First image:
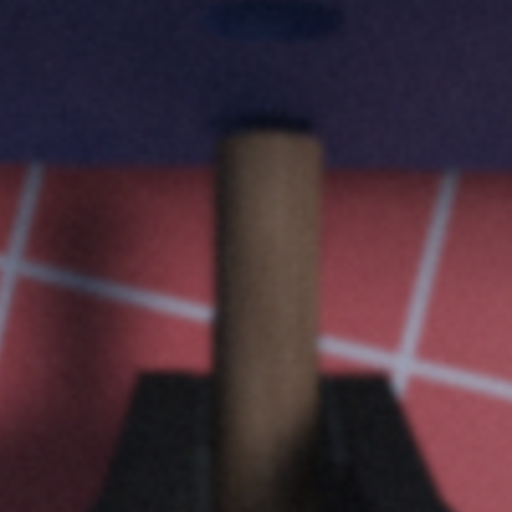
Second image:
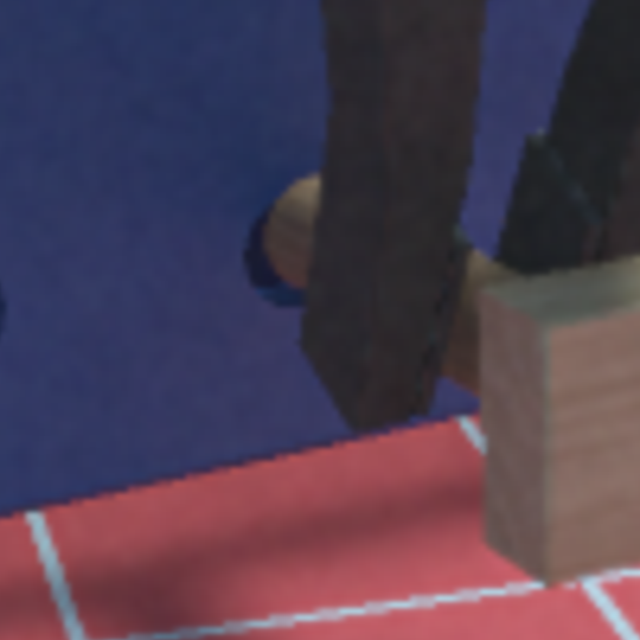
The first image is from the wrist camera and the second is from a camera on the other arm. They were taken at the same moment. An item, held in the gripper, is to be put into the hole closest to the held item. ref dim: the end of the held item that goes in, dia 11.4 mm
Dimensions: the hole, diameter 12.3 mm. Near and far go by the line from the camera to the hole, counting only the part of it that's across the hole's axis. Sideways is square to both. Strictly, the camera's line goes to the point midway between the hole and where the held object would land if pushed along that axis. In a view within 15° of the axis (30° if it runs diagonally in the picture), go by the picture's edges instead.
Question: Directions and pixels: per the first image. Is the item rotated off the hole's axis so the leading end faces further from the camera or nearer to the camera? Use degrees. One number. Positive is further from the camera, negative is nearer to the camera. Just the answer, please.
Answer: 0
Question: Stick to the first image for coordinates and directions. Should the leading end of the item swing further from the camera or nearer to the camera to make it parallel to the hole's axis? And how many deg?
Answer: 0 degrees
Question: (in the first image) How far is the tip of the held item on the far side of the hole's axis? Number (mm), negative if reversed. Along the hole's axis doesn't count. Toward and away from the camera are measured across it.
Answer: -2.5
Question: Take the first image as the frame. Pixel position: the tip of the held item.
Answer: (267, 146)
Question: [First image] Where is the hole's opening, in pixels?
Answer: (259, 126)
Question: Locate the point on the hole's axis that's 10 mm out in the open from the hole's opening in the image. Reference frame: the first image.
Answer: (257, 219)
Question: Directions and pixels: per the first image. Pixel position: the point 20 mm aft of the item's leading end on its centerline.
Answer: (265, 334)
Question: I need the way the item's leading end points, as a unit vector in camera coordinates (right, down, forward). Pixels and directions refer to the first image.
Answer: [0.01, -1.00, 0.03]
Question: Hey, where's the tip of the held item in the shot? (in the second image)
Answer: (317, 231)
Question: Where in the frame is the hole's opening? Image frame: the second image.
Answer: (299, 250)
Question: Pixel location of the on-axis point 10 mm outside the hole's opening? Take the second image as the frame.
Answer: (343, 276)
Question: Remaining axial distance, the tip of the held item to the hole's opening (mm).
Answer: 2.6 mm
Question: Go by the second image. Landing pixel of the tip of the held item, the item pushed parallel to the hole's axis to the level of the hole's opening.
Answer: (305, 225)
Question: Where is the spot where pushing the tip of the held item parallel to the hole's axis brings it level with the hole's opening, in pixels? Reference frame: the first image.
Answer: (267, 121)
